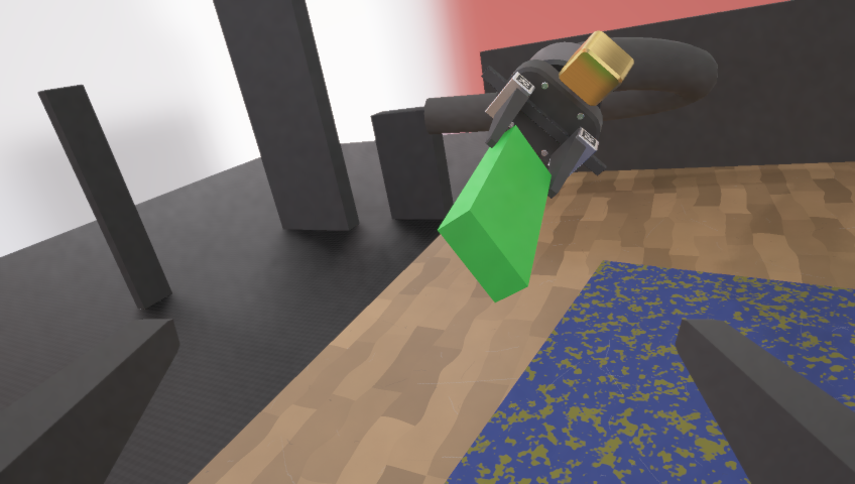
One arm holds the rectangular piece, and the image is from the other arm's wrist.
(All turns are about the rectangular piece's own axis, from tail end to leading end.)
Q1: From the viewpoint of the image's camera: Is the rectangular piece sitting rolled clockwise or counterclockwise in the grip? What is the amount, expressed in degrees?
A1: 14° clockwise
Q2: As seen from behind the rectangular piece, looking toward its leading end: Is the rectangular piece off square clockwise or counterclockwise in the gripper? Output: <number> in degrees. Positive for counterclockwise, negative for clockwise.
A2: 14
